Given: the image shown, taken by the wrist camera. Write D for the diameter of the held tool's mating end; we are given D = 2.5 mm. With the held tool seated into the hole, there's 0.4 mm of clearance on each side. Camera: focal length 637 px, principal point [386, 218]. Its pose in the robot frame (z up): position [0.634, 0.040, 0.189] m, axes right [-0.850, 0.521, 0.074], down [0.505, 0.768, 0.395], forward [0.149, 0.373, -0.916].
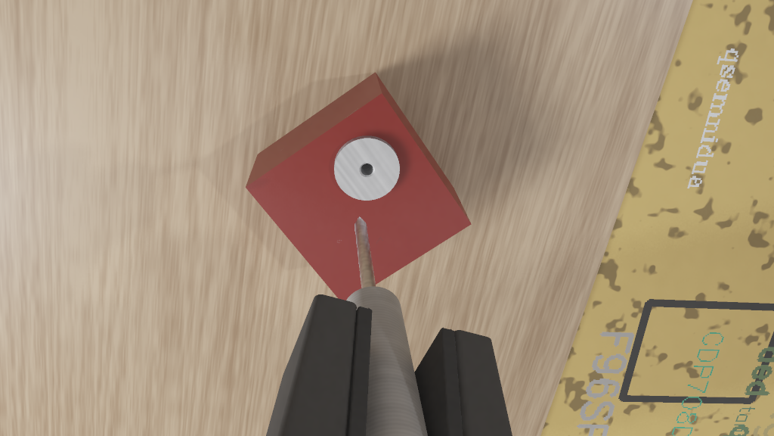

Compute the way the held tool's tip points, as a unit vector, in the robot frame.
[0.00, -0.05, -1.00]
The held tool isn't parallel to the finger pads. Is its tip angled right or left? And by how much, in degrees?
left, 2 degrees
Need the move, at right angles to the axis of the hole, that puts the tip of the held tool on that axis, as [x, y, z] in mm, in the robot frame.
[-2.5, 1.9, 0.0]
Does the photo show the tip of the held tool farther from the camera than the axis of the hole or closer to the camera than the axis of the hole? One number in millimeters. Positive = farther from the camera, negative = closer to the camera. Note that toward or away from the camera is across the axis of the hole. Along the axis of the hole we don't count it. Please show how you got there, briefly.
Tip at [359, 217], hole at [367, 169]
Gap along the axis ≈ 32.1 mm
Pushed straight in, it lands at [355, 169]
Its miss has a component of 2.1 px closer to the camera
Scale that way ≈ 3.63 px/mm
Offset = 2.1 / 3.63 = 0.6 mm
Answer: -0.6
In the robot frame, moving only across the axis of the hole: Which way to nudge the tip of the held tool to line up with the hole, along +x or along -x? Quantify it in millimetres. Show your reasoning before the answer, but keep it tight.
Move right ≈ 3.1 mm, along [-0.90, 0.44, 0.00]
Move farther from the camera ≈ 0.6 mm, along [0.44, 0.90, 0.00]
x: 3.1 × -0.9 + 0.6 × 0.44 = -2.5 mm
Answer: -x, 2.5 mm
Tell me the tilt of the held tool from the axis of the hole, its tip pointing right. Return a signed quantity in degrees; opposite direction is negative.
-1
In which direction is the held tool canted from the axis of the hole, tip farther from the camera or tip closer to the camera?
closer
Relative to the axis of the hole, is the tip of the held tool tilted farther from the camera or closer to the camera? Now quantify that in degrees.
closer, 3 degrees
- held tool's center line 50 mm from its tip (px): [379, 367]
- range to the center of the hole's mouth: 16.7 cm
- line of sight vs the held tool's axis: 26 degrees
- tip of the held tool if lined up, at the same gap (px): [373, 218]
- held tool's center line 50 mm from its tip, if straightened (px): [371, 355]
